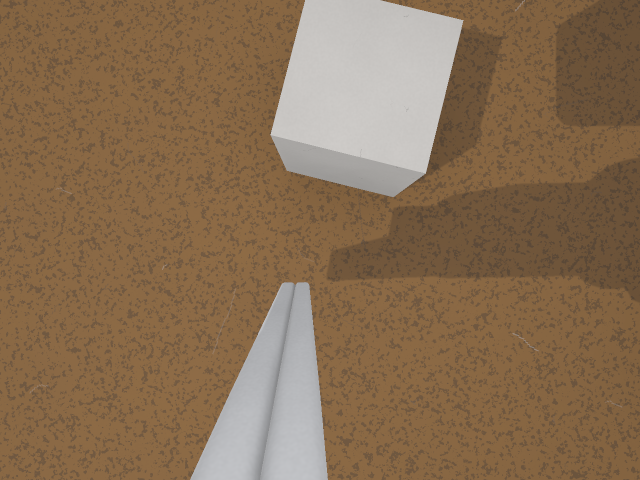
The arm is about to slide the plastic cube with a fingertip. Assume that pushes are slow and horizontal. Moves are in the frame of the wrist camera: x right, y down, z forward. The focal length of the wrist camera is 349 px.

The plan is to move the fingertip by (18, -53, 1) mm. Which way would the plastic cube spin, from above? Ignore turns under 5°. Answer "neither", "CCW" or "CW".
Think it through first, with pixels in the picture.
The push goes from (296, 295) to (345, 148).
In the picture, it goes mostly up.
The center of mass is at (358, 109).
The push's line passes through the center of mass.
Pushing up, through the center of mass, slides it with almost no turn.
Answer: neither
